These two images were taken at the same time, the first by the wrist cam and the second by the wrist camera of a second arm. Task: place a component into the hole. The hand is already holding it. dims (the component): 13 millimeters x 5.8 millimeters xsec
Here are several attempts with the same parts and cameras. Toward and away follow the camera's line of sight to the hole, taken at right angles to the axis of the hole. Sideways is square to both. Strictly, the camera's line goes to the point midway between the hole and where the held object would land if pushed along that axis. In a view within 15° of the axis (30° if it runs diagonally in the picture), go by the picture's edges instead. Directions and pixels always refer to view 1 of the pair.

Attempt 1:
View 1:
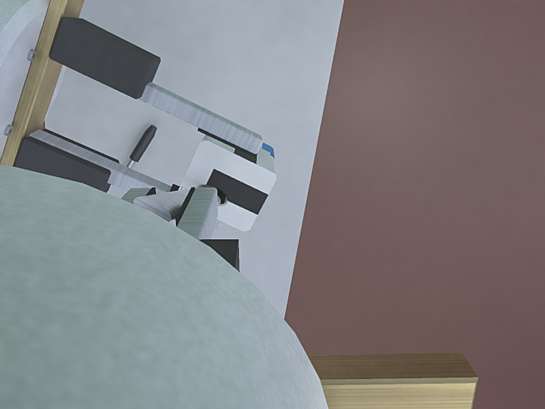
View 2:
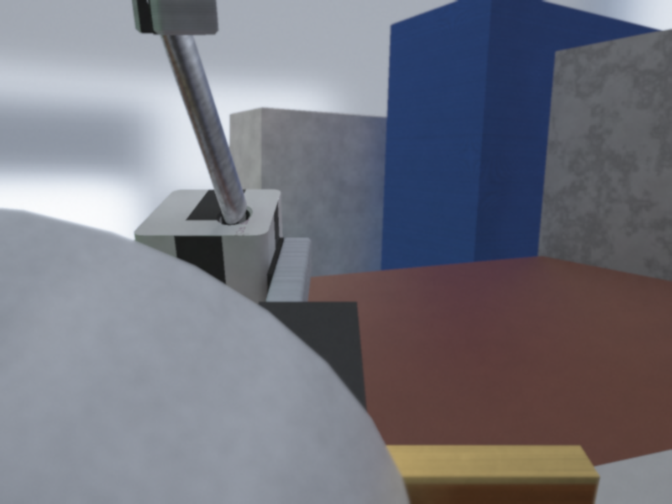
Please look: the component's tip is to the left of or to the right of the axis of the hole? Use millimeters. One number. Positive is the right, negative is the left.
-1.6
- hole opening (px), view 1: (212, 194)

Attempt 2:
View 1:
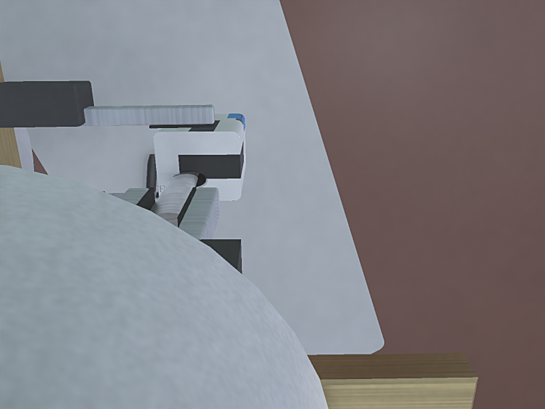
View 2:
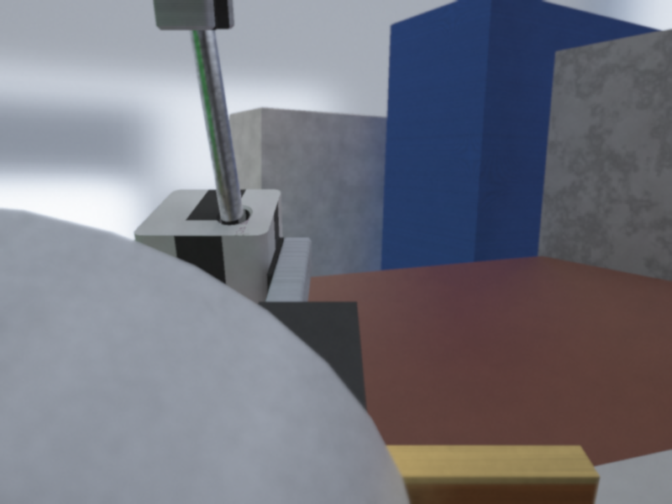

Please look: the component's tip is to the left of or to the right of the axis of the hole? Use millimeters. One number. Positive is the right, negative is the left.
-2.4
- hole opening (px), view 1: (189, 180)
